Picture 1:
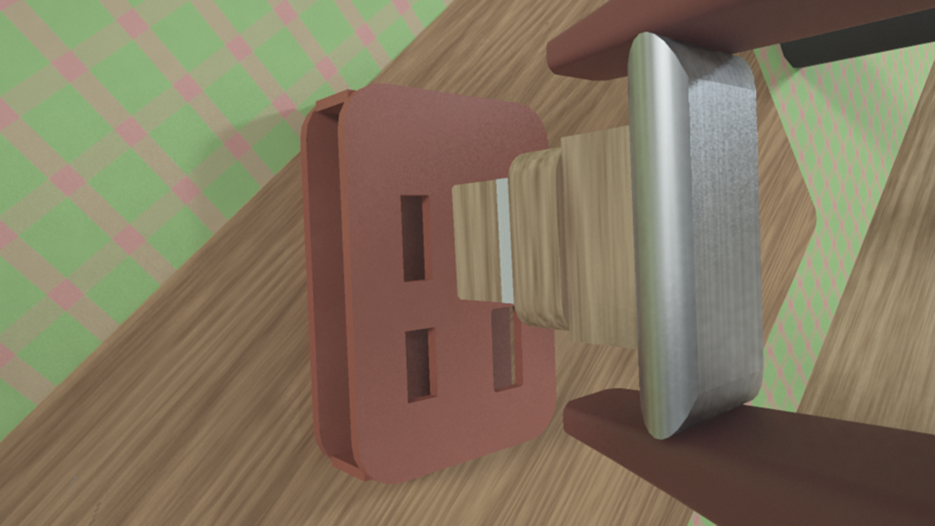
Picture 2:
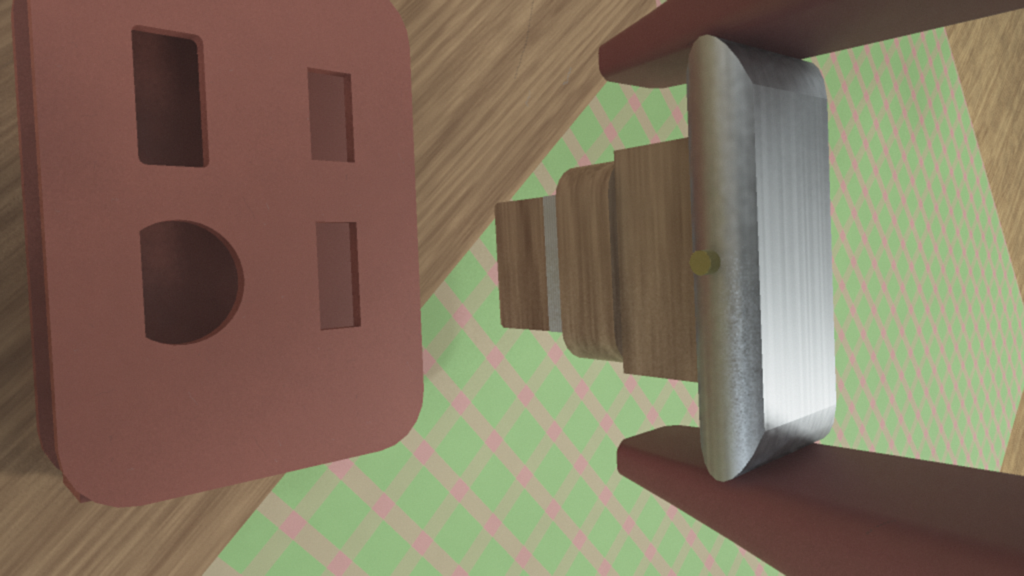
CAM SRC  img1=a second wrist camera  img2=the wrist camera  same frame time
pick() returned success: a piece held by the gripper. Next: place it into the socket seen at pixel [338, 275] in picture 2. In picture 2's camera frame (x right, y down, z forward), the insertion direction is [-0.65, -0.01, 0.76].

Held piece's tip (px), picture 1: (471, 241)
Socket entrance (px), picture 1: (416, 238)
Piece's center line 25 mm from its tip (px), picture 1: (558, 238)
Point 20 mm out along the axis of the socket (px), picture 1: (462, 236)
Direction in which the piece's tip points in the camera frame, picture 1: [-0.65, -0.01, 0.76]
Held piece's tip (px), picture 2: (515, 264)
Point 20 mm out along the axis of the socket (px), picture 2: (384, 274)
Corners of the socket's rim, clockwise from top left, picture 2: (315, 221), (356, 221), (361, 326), (320, 330)
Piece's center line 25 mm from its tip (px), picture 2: (611, 261)
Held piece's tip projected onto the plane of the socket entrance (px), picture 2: (401, 267)
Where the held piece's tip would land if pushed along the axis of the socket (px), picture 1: (366, 244)
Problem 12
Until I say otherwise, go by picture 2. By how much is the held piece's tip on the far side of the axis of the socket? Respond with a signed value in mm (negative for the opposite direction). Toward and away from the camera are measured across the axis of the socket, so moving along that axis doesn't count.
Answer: 16.6
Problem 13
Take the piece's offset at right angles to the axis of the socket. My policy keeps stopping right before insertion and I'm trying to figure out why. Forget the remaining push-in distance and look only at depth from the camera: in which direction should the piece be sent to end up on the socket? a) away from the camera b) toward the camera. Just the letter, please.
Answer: b
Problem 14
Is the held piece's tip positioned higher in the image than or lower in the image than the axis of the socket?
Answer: Higher
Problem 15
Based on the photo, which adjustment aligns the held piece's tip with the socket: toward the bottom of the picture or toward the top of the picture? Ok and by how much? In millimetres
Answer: 1.5 mm down
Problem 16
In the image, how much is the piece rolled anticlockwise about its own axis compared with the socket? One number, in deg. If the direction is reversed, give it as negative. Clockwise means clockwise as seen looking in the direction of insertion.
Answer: 1
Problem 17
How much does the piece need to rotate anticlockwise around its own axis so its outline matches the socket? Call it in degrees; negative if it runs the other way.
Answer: -1
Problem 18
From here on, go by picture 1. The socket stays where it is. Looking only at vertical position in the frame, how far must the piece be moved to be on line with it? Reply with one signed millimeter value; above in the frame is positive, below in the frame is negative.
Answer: +1.2 mm
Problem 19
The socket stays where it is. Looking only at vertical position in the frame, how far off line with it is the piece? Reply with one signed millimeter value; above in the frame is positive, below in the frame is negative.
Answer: -1.2 mm
